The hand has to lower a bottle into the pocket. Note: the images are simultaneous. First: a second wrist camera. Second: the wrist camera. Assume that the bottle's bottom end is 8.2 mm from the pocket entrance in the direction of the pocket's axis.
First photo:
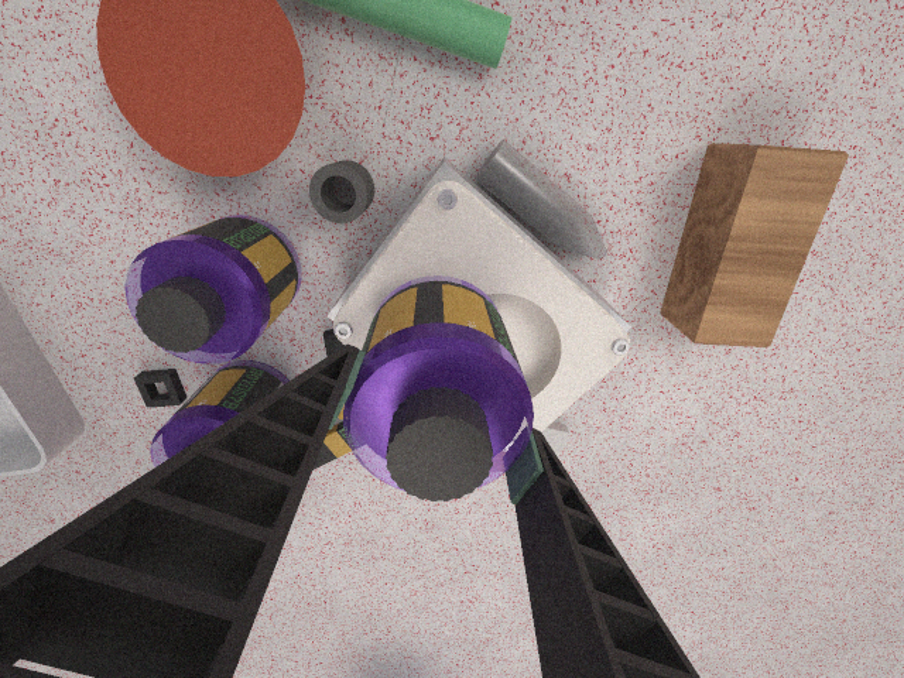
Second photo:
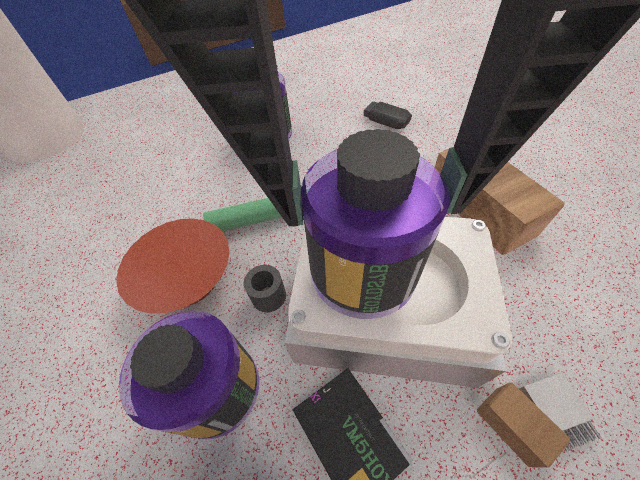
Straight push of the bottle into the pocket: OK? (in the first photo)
Not yet. Shift the bottle 21 mm right and 13 mm farther from the camera. Then push it straight in.
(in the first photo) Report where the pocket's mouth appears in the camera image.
(496, 355)
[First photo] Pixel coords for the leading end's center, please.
(437, 338)
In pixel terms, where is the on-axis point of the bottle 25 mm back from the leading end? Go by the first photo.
(438, 372)
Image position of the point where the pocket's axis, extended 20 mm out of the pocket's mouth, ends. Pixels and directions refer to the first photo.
(502, 382)
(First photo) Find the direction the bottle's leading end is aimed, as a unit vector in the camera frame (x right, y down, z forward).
[-0.04, -0.41, 0.91]
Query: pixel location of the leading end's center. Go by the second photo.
(362, 271)
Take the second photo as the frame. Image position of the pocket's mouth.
(413, 274)
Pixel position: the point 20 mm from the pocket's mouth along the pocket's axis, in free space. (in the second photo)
(422, 251)
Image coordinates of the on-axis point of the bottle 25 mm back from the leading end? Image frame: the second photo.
(367, 237)
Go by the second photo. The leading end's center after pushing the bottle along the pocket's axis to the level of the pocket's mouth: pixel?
(362, 280)
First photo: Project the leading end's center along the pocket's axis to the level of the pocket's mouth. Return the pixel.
(438, 329)
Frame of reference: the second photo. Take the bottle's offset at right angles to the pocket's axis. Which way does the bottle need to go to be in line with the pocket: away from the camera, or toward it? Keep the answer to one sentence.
It needs to go away from the camera.
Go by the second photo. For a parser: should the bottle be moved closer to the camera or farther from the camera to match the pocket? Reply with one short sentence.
It should be moved farther from the camera.
